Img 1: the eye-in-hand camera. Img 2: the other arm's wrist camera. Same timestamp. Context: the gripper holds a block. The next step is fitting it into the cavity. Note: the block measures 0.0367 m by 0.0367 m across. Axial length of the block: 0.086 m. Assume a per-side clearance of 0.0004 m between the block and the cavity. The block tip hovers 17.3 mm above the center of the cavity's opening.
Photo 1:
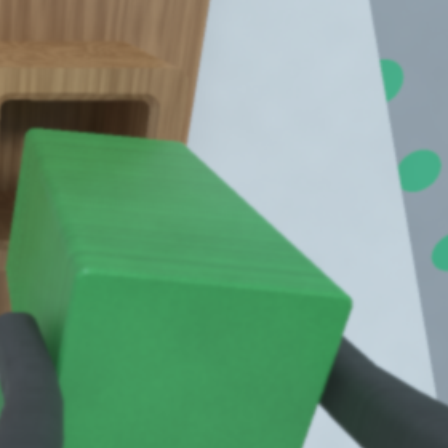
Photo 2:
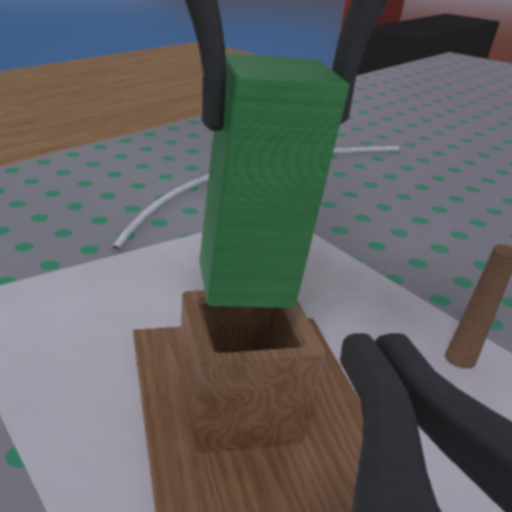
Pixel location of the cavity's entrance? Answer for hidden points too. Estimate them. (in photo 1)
(69, 175)

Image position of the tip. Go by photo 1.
(91, 210)

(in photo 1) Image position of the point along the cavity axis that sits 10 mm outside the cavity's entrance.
(76, 186)

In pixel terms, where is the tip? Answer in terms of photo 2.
(245, 283)

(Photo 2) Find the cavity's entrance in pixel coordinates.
(249, 320)

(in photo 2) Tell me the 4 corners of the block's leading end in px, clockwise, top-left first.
(199, 261), (277, 263), (295, 308), (208, 306)

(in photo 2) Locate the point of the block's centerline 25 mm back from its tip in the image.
(254, 230)

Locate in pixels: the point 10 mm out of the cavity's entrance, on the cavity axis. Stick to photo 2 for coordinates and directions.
(251, 302)

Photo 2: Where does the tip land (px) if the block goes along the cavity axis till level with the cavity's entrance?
(241, 316)

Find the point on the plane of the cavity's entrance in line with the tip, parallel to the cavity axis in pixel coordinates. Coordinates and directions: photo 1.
(78, 189)

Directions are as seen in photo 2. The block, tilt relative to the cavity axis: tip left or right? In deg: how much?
3° left

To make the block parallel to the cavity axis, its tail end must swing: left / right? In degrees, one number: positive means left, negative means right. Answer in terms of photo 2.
3

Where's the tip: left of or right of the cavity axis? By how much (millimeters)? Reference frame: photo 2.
4 mm left

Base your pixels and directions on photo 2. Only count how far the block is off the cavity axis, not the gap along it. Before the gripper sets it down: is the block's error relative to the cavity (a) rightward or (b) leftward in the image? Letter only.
b

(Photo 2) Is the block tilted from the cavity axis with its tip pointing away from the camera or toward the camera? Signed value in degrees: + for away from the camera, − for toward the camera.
-1

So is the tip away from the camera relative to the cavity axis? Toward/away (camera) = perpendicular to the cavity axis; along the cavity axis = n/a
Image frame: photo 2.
yes

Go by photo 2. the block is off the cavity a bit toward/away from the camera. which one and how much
away, 3 mm

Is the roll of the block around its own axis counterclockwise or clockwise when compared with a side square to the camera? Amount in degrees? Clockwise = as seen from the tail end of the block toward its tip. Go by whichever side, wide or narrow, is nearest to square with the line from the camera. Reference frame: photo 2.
14° counterclockwise

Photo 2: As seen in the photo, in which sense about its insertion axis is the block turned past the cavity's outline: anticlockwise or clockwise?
clockwise

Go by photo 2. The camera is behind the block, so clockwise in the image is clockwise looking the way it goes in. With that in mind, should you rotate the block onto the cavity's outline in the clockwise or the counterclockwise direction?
Rotate it in the counterclockwise direction.

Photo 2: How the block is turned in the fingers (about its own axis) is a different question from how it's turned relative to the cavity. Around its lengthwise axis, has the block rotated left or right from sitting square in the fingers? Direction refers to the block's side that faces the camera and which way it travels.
left

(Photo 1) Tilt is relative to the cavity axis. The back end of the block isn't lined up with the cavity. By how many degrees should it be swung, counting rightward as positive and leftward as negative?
+3°

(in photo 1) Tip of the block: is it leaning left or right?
Right.
